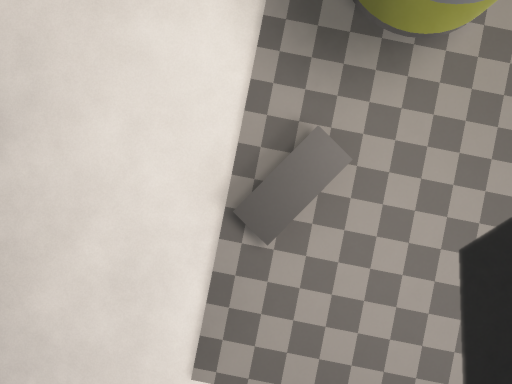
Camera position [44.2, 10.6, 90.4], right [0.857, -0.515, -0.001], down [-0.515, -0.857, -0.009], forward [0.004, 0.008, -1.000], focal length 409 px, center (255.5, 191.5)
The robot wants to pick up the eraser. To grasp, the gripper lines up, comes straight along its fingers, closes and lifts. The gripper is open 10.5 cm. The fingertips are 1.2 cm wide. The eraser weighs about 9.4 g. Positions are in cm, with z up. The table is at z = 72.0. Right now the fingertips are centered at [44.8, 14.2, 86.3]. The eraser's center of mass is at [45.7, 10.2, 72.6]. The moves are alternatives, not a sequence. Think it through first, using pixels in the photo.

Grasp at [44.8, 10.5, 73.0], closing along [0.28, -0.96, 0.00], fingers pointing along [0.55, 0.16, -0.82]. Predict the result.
Open fingertips: [181, 106] and [362, 274]
Their height above the table: 1.0 cm
Way in: clear.
The fingers overlap it by 0.6 cm from their tips.
Width at the pads: 2.1 cm
Once gripped, the pads press on it about 5° from head-on.
Weight: about 9.4 g
Center of mass: [291, 185]
The pads can hold that.
Answer: It's held firmly, and lifts cleanly.

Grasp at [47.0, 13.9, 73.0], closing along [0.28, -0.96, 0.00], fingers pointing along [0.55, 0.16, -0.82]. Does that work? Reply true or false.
Open fingertips: [183, 11] and [364, 178]
Their height above the table: 1.0 cm
Way in: clear.
The fingers overlap it by 0.6 cm from their tips.
They meet a corner or a slope.
That's too steep for friction to hold.
Answer: false

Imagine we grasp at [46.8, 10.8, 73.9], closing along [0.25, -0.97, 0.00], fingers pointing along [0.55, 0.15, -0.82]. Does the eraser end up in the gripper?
Open fingertips: [216, 67] and [403, 250]
Their height above the table: 1.9 cm
Way in: clear.
Between the pads: nothing. They close 0.6 cm short of it.
Answer: No

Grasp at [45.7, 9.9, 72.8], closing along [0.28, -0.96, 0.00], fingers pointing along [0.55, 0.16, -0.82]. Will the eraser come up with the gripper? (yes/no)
Open fingertips: [206, 106] and [385, 273]
Their height above the table: 0.8 cm
Way in: clear.
The fingers overlap it by 0.8 cm from their tips.
Width at the pads: 1.9 cm
Once gripped, the pads press on it head-on.
Weight: about 9.4 g
Center of mass: [291, 185]
The pads can hold that.
Answer: yes

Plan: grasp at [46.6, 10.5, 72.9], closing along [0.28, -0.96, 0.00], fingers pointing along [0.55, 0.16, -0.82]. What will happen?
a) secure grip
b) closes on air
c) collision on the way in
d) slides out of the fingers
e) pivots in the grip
Open fingertips: [215, 84] and [395, 252]
Their height above the table: 0.9 cm
Way in: clear.
The fingers overlap it by 0.6 cm from their tips.
Width at the pads: 1.9 cm
Once gripped, the pads press on it head-on.
Weight: about 9.4 g
Center of mass: [291, 185]
The pads can hold that.
Answer: a

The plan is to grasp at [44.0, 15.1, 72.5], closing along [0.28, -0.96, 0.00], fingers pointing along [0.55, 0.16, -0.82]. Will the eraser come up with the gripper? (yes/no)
Open fingertips: [110, 27] and [286, 191]
Their height above the table: 0.5 cm
Way in: a finger hits the eraser at [272, 211].
Answer: no

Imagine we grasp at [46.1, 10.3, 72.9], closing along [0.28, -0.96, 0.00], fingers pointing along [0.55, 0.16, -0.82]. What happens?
Open fingertips: [208, 96] and [388, 263]
Their height above the table: 0.9 cm
Way in: clear.
The fingers overlap it by 0.8 cm from their tips.
Width at the pads: 2.0 cm
Once gripped, the pads press on it head-on.
Weight: about 9.4 g
Center of mass: [291, 185]
The pads can hold that.
Answer: It's held firmly, and lifts cleanly.

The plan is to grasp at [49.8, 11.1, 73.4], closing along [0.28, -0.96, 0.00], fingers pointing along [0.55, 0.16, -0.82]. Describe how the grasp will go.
Open fingertips: [273, 30] and [459, 201]
Their height above the table: 1.4 cm
Way in: clear.
Between the pads: nothing. They close 0.8 cm to the side of it.
Answer: The fingers miss it, and close on air.
